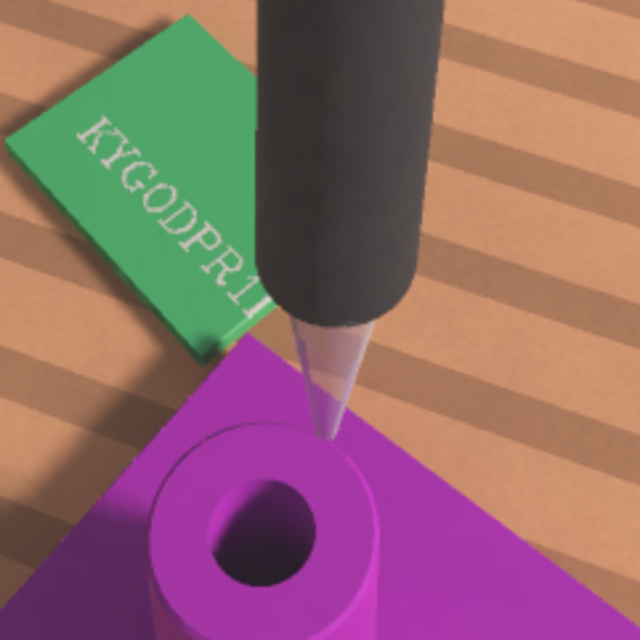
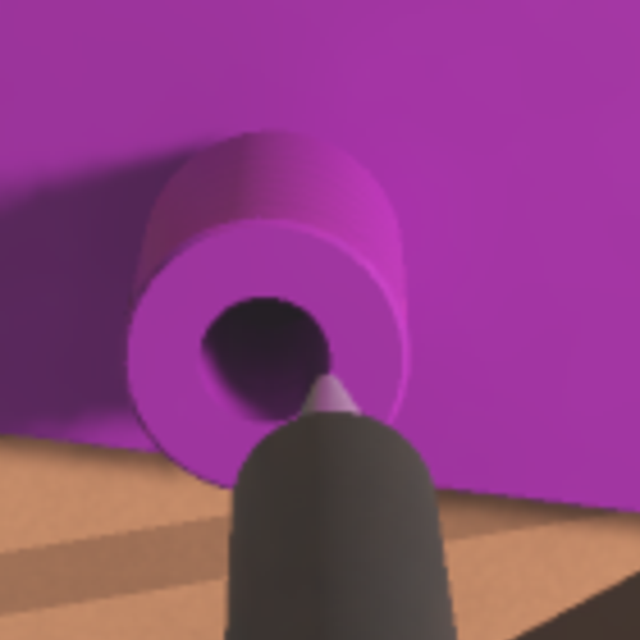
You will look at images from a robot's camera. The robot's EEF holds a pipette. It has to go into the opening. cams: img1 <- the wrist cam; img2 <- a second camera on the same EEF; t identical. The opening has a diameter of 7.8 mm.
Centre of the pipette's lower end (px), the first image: [326, 431]
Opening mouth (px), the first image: [262, 531]
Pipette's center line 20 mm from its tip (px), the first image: [335, 267]
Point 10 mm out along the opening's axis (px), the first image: [259, 465]
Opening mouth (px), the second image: [264, 360]
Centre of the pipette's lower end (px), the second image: [327, 387]
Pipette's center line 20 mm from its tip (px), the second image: [333, 499]
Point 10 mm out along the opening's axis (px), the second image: [260, 412]
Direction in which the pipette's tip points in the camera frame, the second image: [-0.03, -0.22, 0.98]
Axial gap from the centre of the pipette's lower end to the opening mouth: 14 mm
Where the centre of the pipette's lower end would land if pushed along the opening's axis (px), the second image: [328, 315]
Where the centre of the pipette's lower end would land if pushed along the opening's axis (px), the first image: [325, 526]

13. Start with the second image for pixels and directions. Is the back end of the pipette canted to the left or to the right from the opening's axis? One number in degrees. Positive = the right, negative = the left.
1

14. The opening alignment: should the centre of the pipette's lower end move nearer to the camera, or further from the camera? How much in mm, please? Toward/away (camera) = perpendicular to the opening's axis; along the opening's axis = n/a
3 mm further

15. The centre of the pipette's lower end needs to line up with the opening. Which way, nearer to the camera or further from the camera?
Further

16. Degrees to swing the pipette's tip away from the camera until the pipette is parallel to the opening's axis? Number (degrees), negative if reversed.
-1

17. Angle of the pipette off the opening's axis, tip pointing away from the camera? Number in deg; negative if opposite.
1
